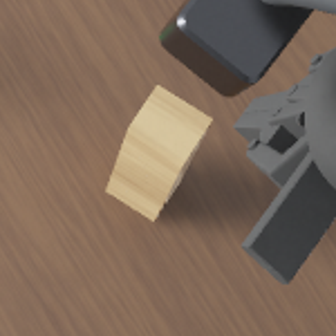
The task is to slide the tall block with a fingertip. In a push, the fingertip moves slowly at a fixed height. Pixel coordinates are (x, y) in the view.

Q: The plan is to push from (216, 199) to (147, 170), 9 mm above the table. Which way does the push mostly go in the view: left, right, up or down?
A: left

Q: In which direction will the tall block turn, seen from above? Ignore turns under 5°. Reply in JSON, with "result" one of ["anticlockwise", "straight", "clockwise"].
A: {"result": "anticlockwise"}
